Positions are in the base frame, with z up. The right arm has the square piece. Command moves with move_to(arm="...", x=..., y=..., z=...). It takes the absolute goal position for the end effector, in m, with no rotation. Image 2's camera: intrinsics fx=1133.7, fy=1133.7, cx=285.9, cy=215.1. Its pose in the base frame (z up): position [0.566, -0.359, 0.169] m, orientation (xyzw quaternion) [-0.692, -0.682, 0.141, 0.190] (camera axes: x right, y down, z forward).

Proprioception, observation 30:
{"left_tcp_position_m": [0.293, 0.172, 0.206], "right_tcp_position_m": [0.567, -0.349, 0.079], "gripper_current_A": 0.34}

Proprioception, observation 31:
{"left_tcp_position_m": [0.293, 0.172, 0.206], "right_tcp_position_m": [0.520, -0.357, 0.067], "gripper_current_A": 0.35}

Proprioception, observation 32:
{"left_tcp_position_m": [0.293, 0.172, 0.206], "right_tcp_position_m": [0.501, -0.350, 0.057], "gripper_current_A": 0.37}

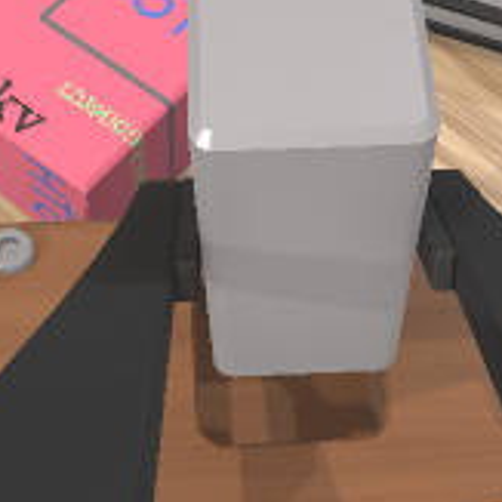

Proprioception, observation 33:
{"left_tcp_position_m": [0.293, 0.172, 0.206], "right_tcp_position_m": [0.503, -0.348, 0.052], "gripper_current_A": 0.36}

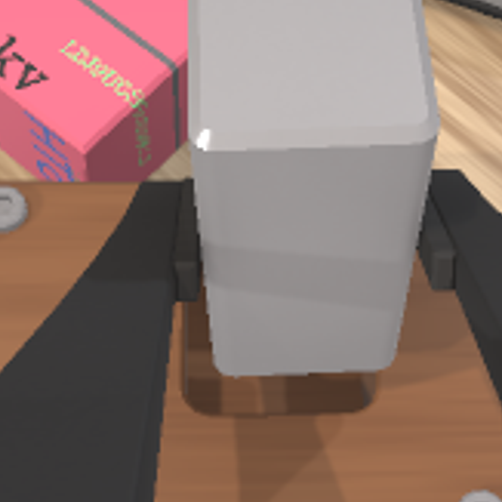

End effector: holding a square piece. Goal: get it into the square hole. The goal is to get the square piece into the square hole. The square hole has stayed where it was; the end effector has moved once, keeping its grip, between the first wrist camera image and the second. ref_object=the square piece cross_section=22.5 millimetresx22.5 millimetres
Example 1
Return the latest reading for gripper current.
0.36 A

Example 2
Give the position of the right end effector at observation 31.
[0.520, -0.357, 0.067]

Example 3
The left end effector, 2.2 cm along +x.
move_to(arm="left", x=0.315, y=0.172, z=0.206)
